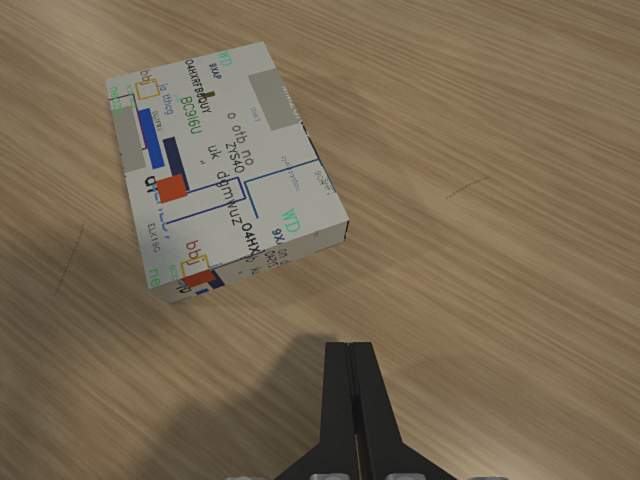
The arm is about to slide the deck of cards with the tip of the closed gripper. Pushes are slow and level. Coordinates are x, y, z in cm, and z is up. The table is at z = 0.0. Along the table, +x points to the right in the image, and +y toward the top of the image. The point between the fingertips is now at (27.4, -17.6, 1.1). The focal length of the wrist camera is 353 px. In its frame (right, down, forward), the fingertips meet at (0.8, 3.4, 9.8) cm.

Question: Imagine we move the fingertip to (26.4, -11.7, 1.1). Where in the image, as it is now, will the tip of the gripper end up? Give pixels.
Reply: (313, 183)

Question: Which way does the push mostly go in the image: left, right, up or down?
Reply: up

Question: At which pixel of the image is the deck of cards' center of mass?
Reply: (222, 158)

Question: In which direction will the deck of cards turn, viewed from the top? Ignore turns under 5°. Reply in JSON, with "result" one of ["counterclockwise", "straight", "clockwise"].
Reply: {"result": "counterclockwise"}
